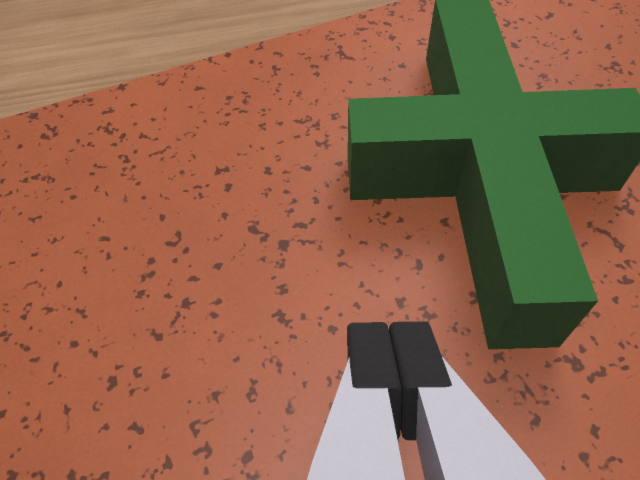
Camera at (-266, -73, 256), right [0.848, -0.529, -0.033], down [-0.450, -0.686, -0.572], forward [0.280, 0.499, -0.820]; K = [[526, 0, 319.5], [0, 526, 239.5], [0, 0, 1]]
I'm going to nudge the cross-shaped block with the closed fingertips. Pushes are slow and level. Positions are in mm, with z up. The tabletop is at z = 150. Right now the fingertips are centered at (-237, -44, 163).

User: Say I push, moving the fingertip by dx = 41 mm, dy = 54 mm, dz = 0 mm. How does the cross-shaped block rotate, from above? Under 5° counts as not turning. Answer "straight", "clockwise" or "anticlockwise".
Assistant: clockwise

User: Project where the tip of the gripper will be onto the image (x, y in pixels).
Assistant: (394, 104)

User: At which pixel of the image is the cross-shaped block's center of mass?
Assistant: (487, 146)

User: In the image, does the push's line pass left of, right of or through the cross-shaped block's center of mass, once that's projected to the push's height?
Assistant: Left of it

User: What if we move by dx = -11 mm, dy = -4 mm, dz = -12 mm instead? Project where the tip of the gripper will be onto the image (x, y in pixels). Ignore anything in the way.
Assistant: (351, 413)

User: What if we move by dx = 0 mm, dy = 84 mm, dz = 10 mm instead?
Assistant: (193, 68)

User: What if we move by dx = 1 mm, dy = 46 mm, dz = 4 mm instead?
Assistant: (271, 178)

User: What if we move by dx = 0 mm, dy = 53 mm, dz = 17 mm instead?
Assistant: (246, 117)
